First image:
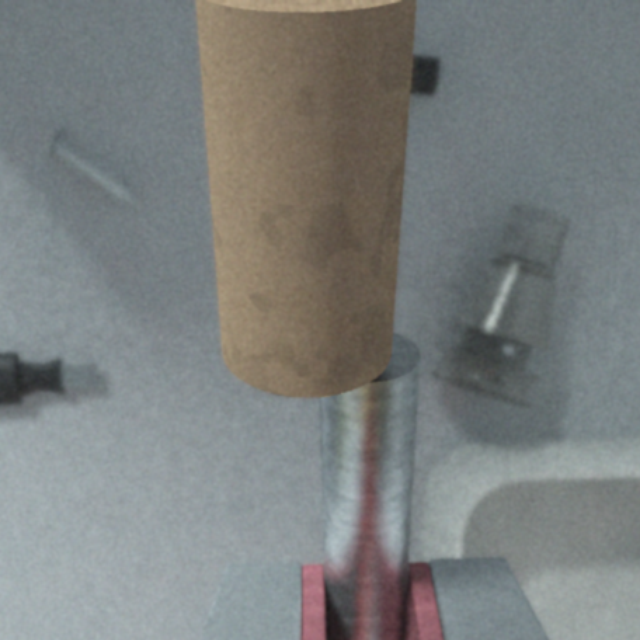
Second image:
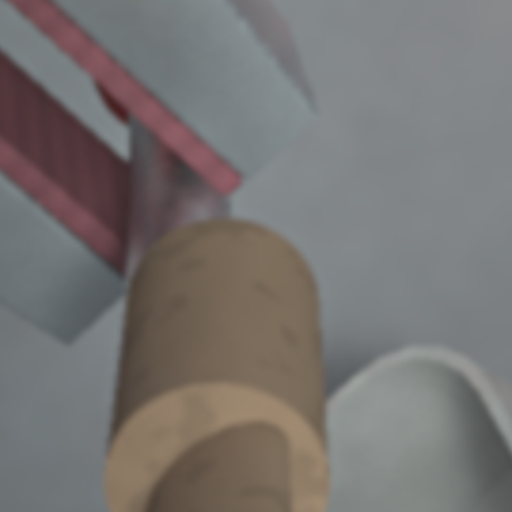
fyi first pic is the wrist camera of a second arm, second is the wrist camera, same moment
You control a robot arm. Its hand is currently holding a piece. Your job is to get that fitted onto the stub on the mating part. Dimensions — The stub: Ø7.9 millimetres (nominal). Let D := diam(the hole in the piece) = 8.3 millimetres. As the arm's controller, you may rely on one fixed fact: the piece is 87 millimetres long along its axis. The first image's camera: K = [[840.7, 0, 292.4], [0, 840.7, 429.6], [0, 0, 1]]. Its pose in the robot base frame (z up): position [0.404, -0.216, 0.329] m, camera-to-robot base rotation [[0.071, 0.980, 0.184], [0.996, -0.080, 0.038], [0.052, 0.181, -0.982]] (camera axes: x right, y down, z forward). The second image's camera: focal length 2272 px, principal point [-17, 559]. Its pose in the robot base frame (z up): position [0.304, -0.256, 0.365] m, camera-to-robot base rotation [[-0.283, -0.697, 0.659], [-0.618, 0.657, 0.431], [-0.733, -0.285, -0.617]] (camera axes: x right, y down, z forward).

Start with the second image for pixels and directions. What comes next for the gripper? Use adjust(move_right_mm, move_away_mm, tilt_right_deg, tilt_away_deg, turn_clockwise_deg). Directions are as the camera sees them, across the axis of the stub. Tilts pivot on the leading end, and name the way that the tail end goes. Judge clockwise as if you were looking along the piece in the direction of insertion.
adjust(-2.7, 4.2, 2, 0, 0)
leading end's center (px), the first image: [306, 351]
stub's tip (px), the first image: [368, 354]
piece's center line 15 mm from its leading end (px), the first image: [306, 152]
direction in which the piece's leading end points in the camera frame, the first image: [0.01, 0.79, 0.61]
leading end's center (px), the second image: [222, 306]
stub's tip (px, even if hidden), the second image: [184, 357]
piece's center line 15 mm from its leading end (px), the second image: [218, 408]
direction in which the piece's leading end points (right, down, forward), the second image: [0.10, -0.51, 0.86]
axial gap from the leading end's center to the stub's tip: 1 mm
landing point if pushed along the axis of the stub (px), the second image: [221, 298]
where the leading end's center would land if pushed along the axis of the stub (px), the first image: [307, 365]
